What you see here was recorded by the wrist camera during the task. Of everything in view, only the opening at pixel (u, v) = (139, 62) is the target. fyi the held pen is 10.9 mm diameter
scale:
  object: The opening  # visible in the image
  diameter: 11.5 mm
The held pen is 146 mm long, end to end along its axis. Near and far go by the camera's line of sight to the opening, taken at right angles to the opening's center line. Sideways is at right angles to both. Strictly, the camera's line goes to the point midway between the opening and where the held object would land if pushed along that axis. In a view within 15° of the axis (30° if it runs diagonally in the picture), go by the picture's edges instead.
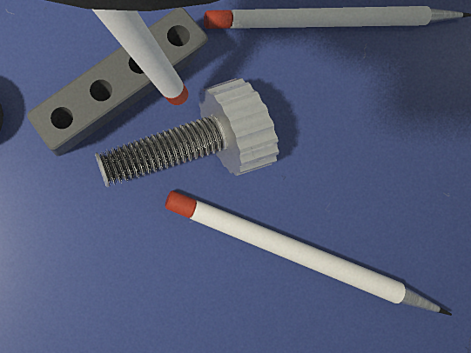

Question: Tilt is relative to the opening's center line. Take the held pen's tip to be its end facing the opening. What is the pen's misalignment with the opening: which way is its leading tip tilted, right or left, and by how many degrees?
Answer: Right, 20 degrees
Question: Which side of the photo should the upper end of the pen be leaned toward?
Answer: The right.
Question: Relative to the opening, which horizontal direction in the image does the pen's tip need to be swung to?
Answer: Left
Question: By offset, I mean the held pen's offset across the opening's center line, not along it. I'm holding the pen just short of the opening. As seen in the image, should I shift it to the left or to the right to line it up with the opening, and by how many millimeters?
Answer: To the left, 24.2 mm
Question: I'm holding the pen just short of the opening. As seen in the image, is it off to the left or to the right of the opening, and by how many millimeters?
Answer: To the right, 24.2 mm
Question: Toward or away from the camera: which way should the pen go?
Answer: Away from the camera
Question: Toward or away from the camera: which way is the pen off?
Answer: Toward the camera
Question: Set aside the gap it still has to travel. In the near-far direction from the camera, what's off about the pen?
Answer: It's too near the camera.
